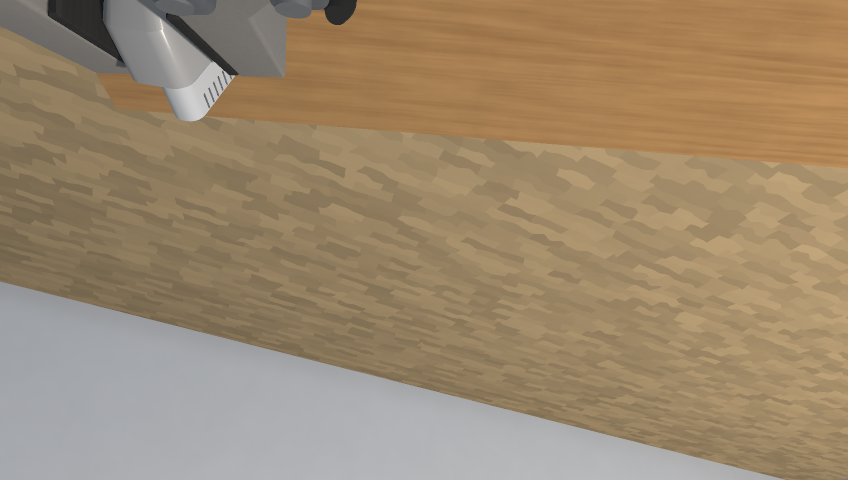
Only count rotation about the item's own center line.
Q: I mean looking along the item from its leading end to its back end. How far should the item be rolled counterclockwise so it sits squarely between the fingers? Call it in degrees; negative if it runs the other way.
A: -13
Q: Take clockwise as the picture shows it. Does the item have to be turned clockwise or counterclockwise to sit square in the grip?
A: Counterclockwise
